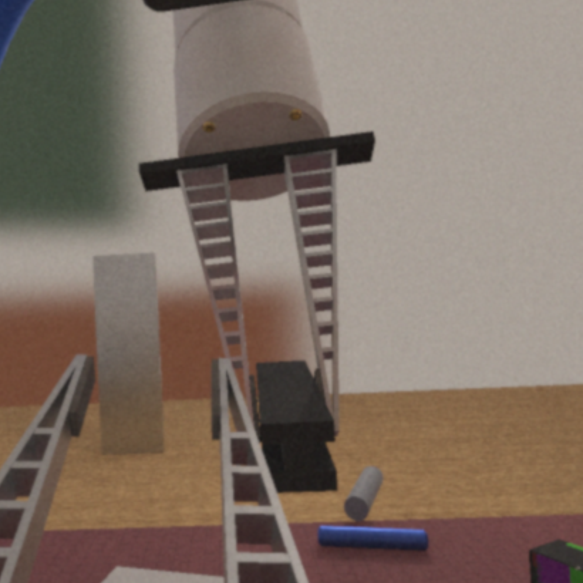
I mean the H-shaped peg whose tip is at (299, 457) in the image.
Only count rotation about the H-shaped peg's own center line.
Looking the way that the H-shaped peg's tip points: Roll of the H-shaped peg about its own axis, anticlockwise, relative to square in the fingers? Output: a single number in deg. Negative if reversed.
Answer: 3
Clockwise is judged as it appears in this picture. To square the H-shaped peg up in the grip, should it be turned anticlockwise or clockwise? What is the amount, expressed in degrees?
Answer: 3° anticlockwise
